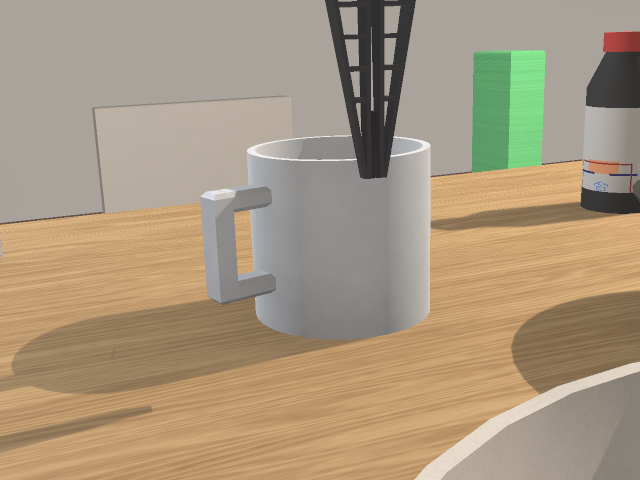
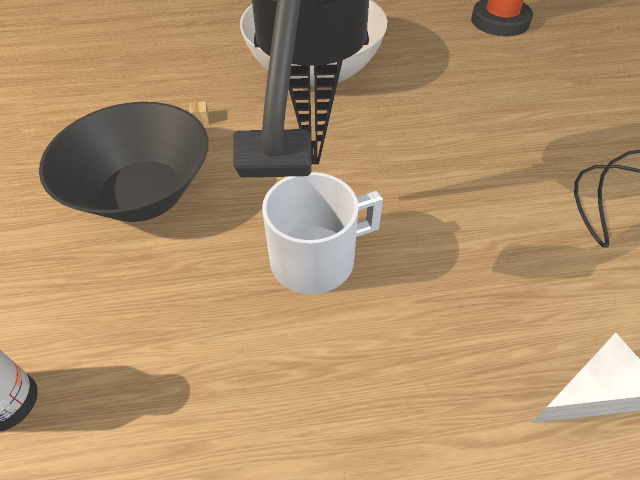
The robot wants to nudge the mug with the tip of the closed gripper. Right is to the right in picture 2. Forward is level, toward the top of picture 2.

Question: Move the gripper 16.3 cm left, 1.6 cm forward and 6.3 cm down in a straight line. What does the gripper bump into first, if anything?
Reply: The bowl
